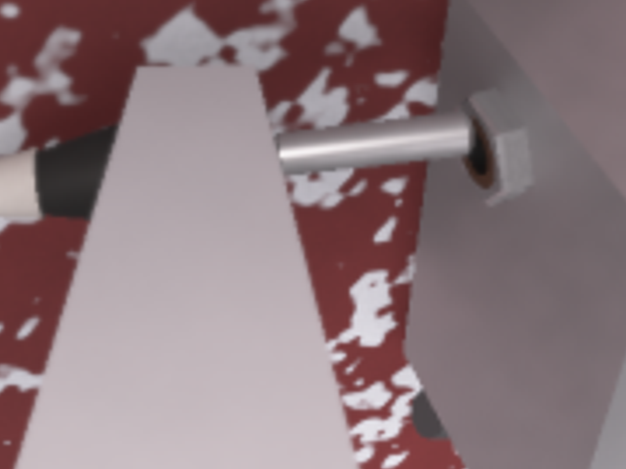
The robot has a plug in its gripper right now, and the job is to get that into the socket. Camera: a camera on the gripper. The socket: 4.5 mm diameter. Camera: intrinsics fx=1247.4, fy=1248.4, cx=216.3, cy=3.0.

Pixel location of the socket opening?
[476, 151]
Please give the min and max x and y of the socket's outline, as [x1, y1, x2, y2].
[464, 127, 488, 175]
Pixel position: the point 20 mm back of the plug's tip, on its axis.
[250, 158]
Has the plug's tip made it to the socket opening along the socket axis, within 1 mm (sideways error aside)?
yes
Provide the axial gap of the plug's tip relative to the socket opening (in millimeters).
0.5
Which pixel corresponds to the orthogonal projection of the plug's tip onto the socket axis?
[470, 152]
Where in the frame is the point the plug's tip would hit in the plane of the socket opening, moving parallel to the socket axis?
[475, 130]
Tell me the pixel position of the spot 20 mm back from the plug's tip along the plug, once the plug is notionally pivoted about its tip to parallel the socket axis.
[263, 188]
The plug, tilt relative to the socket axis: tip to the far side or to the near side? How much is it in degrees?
13 degrees to the near side
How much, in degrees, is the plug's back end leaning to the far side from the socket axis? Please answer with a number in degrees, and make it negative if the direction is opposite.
13
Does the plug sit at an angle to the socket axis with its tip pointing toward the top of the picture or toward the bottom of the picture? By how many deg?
9 degrees down
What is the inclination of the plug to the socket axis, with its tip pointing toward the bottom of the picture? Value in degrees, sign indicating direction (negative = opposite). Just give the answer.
9
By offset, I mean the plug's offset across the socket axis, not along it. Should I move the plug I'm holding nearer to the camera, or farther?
I should move it farther.
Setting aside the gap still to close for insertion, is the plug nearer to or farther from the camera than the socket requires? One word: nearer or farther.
nearer
